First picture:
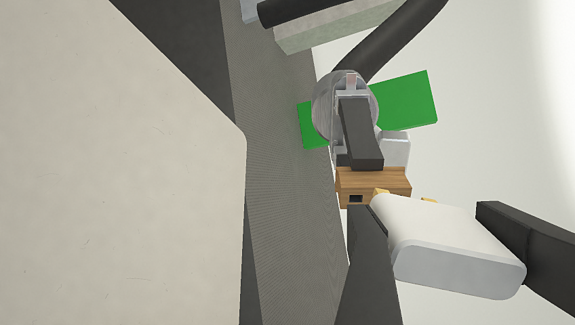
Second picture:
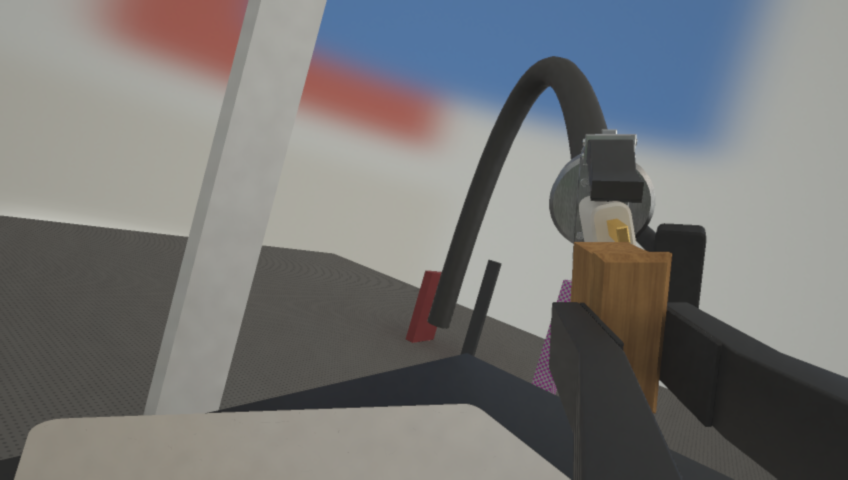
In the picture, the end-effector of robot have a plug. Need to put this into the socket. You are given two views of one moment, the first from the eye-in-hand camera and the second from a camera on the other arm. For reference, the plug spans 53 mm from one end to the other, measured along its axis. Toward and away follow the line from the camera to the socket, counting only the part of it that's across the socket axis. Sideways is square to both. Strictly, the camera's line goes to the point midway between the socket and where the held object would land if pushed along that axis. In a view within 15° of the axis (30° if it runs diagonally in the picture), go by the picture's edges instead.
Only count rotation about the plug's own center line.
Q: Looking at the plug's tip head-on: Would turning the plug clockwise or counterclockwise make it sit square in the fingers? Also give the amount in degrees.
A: 13.3° clockwise
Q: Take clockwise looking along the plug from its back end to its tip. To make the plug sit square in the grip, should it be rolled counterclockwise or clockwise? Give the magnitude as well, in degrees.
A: 13.3° counterclockwise
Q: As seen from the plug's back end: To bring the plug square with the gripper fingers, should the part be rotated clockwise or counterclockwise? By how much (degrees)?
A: 13.3° counterclockwise
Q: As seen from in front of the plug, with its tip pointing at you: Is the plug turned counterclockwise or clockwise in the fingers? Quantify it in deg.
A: 13.3° counterclockwise
